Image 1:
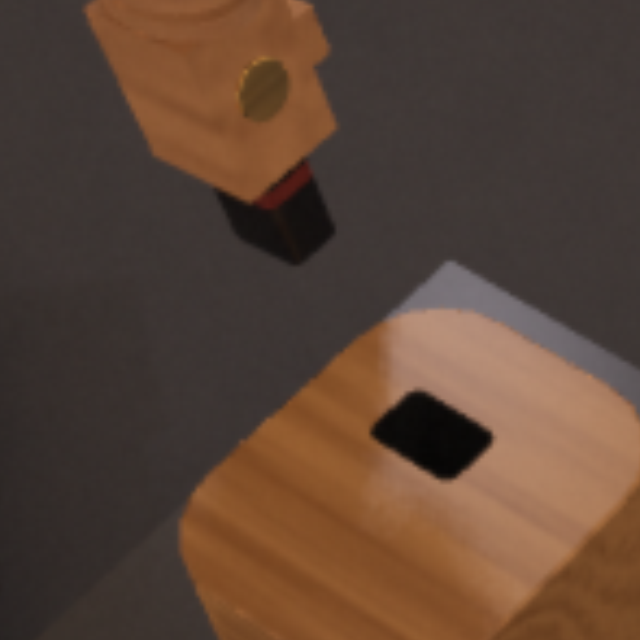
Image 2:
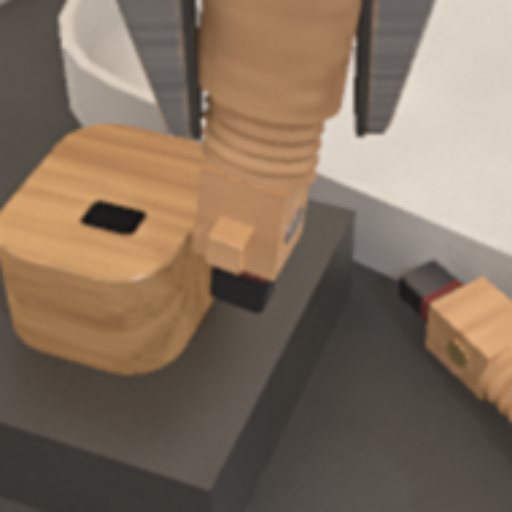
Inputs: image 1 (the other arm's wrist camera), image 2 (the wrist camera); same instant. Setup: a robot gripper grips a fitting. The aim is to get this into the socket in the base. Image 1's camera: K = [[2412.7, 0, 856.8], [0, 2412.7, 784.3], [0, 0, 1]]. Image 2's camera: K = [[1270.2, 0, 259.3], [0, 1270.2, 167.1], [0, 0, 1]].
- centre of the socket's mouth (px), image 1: (432, 434)
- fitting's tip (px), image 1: (286, 233)
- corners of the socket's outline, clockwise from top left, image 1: (363, 433), (415, 384), (500, 436), (449, 486)
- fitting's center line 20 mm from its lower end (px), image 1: (200, 40)
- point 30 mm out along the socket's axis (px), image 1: (353, 156)
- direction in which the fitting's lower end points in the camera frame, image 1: [0.13, 0.56, 0.82]
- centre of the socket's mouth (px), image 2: (113, 217)
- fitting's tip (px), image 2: (240, 293)
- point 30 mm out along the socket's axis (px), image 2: (92, 48)
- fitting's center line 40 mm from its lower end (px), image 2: (272, 57)
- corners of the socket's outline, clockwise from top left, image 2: (95, 198), (150, 212), (131, 238), (76, 223)
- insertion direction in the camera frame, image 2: [0.02, 0.78, 0.63]
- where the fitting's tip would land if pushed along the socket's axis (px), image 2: (241, 297)
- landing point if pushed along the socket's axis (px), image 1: (287, 239)
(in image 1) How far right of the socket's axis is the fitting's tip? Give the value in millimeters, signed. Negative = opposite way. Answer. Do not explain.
-6.5
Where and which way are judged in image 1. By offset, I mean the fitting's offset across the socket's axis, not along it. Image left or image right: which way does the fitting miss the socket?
Image left
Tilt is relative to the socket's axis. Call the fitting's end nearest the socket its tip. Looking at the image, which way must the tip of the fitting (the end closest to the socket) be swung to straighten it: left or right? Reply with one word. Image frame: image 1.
left
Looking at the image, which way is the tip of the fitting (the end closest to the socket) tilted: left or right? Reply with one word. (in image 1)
right
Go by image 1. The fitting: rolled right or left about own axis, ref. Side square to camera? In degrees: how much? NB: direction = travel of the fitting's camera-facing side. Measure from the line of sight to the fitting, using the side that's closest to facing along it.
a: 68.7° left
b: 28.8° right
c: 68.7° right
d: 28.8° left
b
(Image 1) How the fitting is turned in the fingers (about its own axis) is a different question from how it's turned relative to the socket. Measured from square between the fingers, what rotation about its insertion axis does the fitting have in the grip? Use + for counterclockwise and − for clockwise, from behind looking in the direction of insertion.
-22.3°
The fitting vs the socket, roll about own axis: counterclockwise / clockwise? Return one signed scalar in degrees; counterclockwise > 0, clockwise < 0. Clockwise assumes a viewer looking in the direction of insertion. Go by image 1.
-0.5
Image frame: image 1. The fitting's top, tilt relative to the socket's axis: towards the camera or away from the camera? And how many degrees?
away, 5.3°
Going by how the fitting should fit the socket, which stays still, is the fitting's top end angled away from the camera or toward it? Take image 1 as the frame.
The top end is angled 5.3 degrees away from the camera.
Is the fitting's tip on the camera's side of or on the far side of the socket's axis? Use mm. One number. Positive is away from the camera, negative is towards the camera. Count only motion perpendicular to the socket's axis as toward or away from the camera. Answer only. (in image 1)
24.6
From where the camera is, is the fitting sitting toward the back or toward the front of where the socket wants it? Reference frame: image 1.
back
